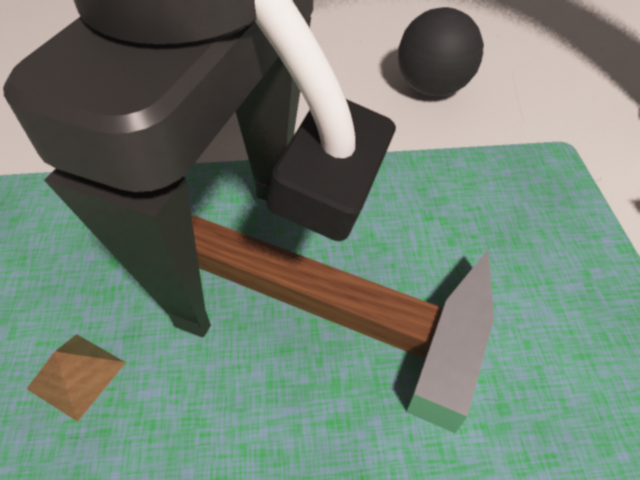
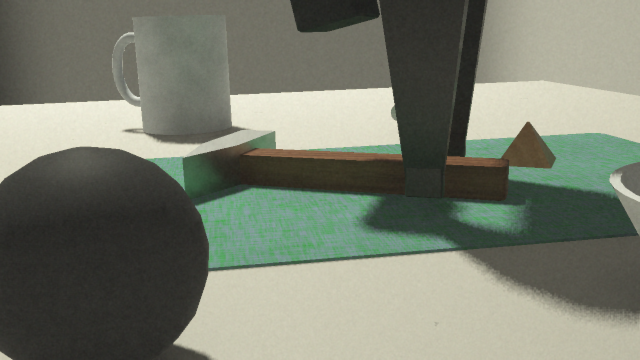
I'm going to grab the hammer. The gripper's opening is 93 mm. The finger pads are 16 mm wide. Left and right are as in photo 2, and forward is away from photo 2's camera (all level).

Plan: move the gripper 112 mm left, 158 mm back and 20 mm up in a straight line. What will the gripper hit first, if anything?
The hammer
